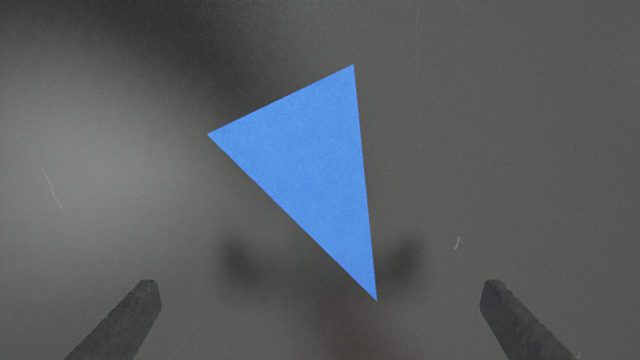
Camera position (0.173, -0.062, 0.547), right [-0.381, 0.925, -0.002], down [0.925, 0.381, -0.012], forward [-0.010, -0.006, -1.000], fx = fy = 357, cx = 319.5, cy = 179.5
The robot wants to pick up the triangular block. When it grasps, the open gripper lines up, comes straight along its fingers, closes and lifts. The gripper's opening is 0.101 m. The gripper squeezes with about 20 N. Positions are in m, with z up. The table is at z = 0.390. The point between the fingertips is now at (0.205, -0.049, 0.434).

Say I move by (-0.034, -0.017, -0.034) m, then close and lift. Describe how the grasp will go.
It's held firmly, and lifts cleanly.

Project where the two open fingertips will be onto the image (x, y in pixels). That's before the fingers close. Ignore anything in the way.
(190, 176) and (436, 176)

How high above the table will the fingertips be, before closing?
0.010 m

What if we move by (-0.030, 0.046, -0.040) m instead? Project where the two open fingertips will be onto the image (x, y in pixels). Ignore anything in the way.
(328, 240) and (565, 240)

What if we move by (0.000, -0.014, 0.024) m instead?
(66, 302) and (474, 302)

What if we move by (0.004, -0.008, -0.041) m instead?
(182, 264) and (417, 264)

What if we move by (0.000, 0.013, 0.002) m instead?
(195, 312) and (524, 312)
